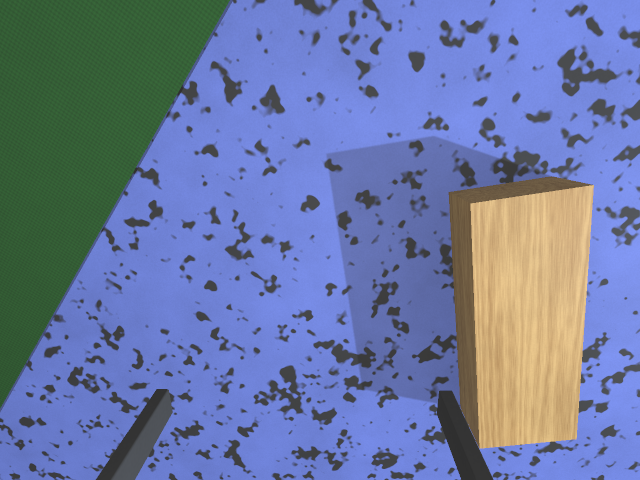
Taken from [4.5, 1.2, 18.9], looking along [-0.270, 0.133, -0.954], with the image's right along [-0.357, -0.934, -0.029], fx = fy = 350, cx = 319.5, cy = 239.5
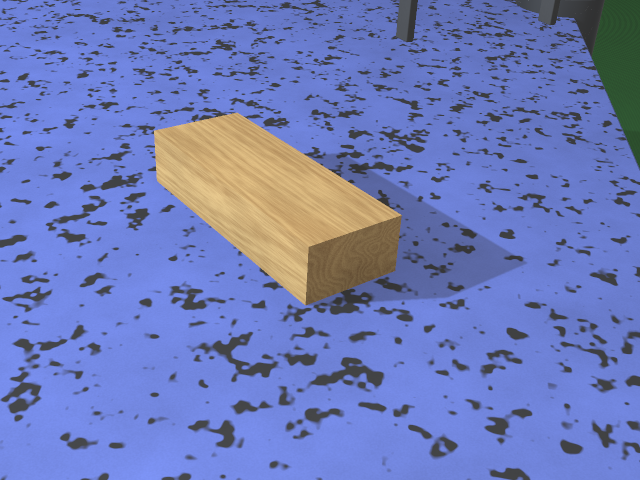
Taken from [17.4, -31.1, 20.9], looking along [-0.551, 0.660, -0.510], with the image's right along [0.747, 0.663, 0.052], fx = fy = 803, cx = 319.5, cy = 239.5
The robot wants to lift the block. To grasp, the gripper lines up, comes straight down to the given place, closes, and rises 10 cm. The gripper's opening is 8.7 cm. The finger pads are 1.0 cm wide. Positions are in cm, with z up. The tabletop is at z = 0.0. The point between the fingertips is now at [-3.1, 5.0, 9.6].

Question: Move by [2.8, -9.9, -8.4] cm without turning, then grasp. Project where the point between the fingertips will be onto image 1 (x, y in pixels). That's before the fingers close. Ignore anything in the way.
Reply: [480, 178]

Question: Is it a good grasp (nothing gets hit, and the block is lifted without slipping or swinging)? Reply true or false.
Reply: false
